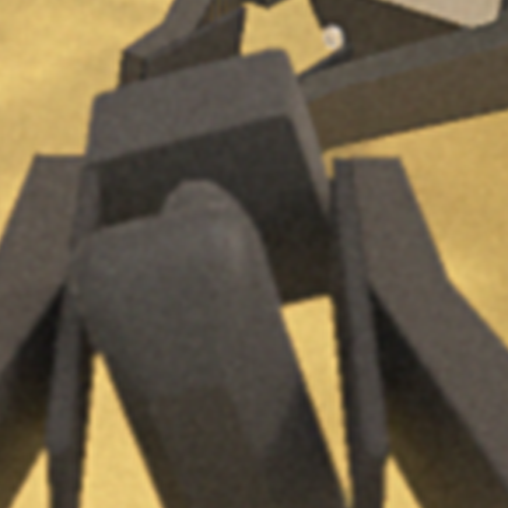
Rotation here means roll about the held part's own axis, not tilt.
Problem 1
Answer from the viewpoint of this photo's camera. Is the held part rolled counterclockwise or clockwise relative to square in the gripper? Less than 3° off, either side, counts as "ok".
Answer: counterclockwise

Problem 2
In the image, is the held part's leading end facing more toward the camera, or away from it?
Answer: away

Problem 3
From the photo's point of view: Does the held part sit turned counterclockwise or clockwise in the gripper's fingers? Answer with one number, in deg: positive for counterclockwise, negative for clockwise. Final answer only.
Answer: 17
